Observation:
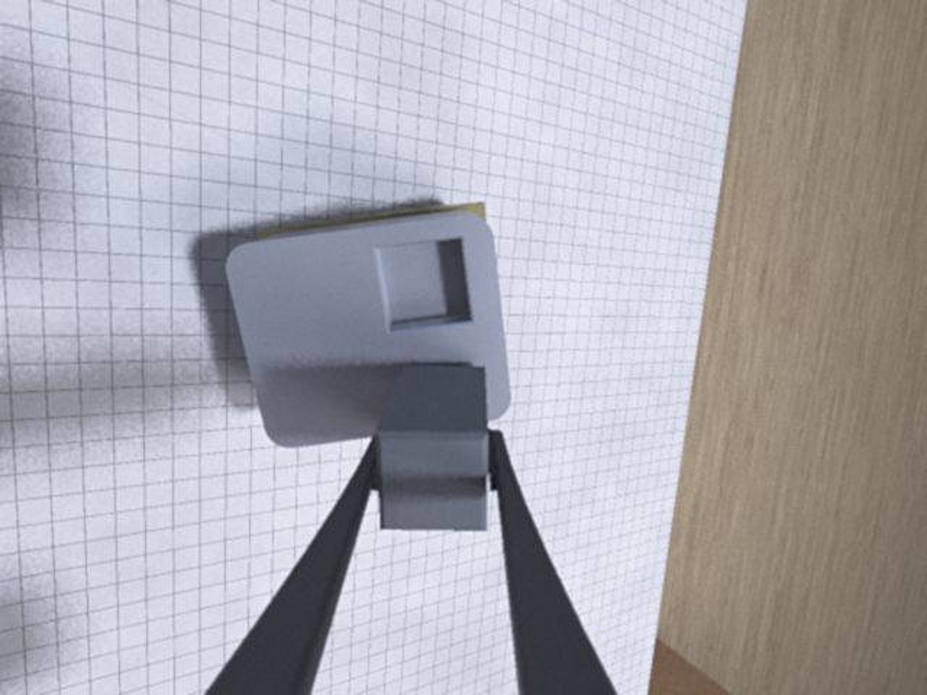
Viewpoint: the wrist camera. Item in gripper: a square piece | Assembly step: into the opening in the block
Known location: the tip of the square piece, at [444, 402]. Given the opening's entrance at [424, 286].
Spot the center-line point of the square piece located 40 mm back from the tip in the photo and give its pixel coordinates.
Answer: [434, 470]

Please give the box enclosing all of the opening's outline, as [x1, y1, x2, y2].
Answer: [375, 238, 471, 332]

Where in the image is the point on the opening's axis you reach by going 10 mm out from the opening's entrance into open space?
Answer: [424, 292]

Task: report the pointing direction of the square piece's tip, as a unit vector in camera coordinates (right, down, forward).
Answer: [0.02, -0.27, 0.96]

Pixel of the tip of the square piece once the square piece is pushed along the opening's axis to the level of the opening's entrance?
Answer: [444, 400]

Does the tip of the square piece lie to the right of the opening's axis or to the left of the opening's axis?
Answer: right

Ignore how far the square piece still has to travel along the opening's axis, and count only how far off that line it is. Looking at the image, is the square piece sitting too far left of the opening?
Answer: No

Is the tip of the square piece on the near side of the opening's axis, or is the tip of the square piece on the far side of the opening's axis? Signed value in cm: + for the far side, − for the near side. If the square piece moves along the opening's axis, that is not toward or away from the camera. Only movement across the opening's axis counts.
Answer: 3.31

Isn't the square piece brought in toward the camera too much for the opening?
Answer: No

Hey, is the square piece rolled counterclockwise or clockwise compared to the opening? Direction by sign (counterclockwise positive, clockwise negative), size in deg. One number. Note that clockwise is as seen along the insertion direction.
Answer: -7

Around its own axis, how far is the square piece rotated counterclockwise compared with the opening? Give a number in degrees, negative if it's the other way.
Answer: -7

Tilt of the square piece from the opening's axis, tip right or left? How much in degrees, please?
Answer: right, 4°

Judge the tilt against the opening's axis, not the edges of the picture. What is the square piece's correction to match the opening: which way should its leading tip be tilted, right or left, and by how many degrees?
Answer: Left, 4 degrees

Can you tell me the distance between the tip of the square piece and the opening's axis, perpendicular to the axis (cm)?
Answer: 3.35 cm
